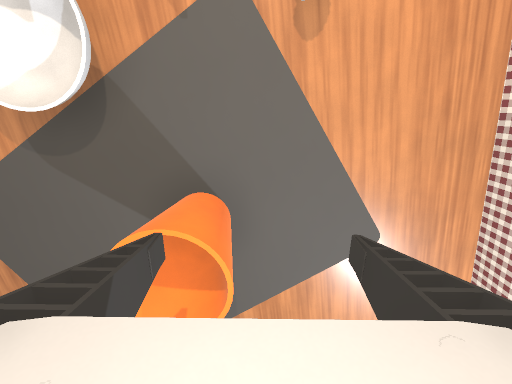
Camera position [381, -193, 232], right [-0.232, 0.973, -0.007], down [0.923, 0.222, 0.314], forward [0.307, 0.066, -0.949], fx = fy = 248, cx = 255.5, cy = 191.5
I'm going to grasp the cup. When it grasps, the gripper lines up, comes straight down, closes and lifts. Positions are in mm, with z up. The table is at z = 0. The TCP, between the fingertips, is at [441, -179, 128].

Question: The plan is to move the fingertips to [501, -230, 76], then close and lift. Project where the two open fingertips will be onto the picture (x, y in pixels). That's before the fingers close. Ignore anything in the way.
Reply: [110, 263] and [230, 265]

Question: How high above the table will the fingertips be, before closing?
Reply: 76 mm

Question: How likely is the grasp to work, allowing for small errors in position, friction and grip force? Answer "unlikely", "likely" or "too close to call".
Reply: unlikely

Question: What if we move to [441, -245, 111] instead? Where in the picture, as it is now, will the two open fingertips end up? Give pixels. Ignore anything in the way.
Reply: [50, 202] and [218, 204]

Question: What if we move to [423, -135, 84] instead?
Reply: [262, 199] and [402, 201]

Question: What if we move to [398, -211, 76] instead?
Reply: [152, 130] and [295, 132]

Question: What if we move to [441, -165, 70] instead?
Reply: [213, 207] and [339, 208]
